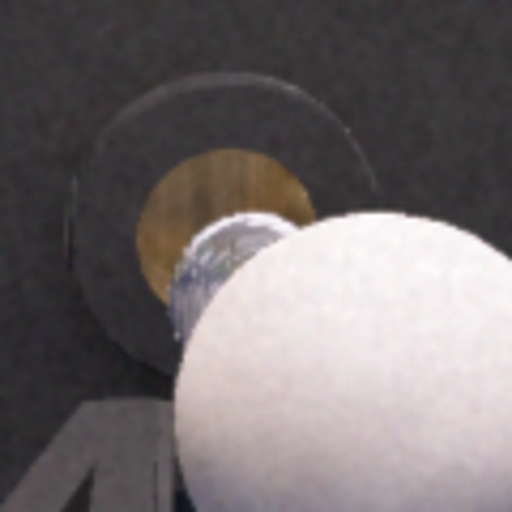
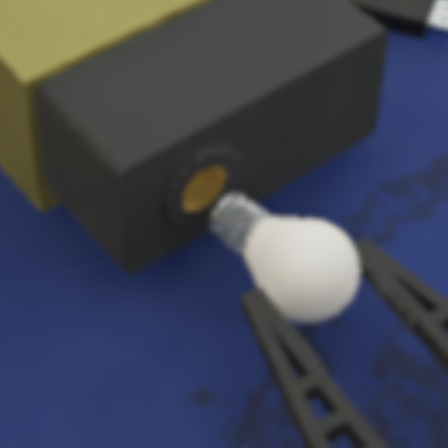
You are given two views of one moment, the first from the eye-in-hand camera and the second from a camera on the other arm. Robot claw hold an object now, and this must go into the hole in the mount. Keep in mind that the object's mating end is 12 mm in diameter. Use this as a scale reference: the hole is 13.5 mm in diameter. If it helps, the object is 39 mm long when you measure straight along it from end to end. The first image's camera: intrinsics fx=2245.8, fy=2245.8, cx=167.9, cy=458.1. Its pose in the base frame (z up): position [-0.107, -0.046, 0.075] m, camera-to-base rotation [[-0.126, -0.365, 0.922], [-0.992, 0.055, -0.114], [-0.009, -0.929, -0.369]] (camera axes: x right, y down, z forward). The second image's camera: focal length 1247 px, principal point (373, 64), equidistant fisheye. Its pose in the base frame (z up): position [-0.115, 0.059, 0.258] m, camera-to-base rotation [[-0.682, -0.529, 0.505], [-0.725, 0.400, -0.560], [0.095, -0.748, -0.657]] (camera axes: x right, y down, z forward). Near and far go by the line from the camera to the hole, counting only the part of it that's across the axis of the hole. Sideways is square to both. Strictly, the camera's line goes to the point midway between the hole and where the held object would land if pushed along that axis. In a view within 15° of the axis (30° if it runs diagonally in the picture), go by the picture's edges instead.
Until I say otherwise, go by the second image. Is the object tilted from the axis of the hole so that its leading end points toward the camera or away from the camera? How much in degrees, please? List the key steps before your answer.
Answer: Leading end at (225, 213)
30 mm back along its center line: (317, 278)
If it were straight, that would be at (305, 287)
The difference has a component of 4.2 px away from the camera
At about 1.85 px/mm, that's 4.2 / 1.85 = 2.3 mm
Its rear end leans asin(2.3 / 30) = 4° that way, so its leading end points toward the camera
So: toward, 4°
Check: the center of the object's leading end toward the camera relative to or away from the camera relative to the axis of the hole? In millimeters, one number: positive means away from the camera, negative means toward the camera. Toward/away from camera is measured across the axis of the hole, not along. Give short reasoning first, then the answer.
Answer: The second image: leading end at (225, 213), hole at (204, 188)
The first image: leading end at (245, 289), hole at (227, 237)
Let g be the gap along the axis, d the offset away from the second image's camera, and s the offset downward in the second image
s ≈ 0.7 mm
In the second image it looks 7.9 mm out along the axis: 0.84 g + 0.54 d = 7.9
In the first image it looks 3.9 mm out along the axis: 0.31 g + 0.95 d + 0.03 s = 3.9
Solving: g = 8.6 mm, d = 1.3 mm
So: 1.3
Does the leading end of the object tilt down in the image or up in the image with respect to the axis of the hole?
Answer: down
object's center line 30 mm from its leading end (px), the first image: (396, 436)
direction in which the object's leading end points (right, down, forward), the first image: [-0.27, -0.36, 0.89]
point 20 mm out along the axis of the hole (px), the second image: (254, 236)
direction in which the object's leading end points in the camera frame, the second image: [-0.78, -0.47, 0.41]
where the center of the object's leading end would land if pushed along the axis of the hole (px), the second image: (204, 192)
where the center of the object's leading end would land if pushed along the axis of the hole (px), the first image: (227, 255)
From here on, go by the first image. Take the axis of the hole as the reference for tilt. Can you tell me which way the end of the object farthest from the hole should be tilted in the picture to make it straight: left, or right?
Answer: Left
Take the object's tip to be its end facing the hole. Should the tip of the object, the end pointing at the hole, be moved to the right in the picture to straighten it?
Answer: Yes
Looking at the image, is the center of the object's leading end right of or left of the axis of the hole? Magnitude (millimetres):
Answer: left, 0.6 mm
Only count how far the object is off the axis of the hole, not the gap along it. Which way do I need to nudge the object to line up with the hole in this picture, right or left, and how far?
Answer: Right, 0.6 mm
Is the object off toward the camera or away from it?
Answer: away
